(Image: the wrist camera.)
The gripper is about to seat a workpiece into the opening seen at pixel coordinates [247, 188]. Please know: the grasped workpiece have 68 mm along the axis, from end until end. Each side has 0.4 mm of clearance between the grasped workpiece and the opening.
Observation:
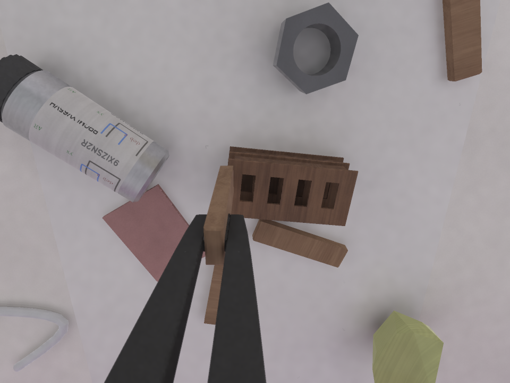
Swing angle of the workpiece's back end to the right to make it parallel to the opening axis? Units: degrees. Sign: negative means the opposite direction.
1.6
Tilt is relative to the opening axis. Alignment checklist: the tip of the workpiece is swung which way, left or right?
right
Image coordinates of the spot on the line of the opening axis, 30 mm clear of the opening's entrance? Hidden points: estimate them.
[248, 210]
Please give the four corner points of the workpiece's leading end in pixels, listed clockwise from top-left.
[222, 166], [231, 166], [232, 190], [222, 190]
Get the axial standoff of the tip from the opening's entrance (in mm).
3 mm
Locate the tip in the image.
[227, 178]
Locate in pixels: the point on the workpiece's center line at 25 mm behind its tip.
[223, 197]
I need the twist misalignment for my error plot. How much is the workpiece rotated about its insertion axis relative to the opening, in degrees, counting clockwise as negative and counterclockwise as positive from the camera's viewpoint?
5.7°
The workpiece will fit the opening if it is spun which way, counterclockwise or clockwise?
clockwise
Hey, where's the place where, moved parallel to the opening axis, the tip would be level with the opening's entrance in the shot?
[227, 176]
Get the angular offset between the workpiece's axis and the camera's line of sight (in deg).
21.6°
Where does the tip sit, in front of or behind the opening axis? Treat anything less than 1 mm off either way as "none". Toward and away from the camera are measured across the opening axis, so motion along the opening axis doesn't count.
In front
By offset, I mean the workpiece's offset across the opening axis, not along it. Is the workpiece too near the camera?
Yes
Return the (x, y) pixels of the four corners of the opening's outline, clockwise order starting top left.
[242, 174], [255, 175], [252, 202], [239, 201]
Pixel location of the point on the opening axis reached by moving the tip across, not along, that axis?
[247, 190]
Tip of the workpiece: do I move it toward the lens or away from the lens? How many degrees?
Away from the lens, 1.8°
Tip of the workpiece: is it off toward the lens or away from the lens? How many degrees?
Toward the lens, 1.8°
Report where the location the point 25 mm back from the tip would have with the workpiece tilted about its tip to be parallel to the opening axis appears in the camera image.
[225, 196]
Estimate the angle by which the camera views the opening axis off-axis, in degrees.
21.3°
